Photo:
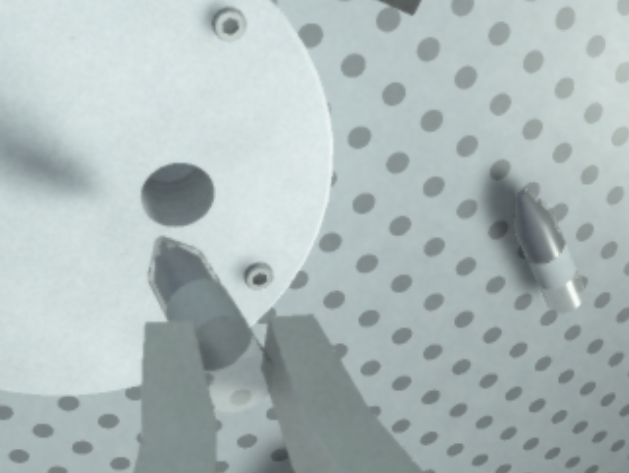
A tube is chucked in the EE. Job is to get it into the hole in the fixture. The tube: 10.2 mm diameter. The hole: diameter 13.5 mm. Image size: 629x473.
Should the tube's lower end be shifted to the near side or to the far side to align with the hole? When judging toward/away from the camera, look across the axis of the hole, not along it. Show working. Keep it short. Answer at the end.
Leading end at (161, 242), hole at (177, 195)
Gap along the axis ≈ 10.0 mm
Pushed straight in, it lands at (156, 212)
Its miss has a component of 12.1 px to the far side
Scale that way ≈ 4.7 px/mm
Offset = 12.1 / 4.7 = 2.6 mm
So: near side
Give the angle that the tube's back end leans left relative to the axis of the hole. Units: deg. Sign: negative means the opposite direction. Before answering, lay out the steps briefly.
Leading end at (161, 242)
30 mm back along its center line: (222, 349)
If it were straight, that would be at (179, 355)
The difference has a component of 43.0 px right
At about 7.0 px/mm, that's 43.0 / 7.0 = 6.1 mm
Its back end leans asin(6.1 / 30) = 12° that way, so its leading end points left
So: -12
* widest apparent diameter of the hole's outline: 75 px
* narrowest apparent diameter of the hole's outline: 63 px
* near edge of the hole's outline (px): (171, 163)
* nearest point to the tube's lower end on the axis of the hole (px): (184, 225)
